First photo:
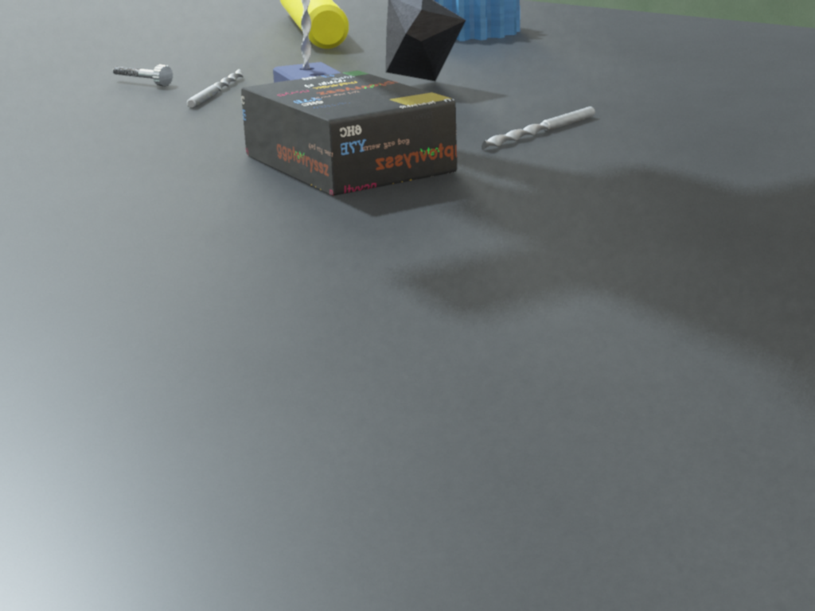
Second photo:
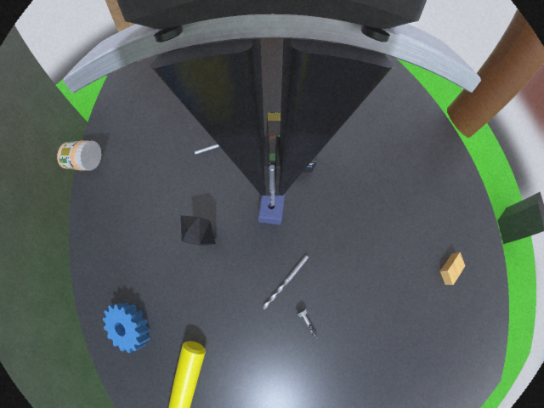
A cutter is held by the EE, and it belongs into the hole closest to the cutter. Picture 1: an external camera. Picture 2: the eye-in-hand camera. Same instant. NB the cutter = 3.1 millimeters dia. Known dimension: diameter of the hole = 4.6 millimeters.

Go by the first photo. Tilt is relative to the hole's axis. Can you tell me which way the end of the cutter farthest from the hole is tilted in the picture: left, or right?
Right

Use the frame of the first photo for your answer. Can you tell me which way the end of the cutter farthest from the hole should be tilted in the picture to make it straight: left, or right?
Left
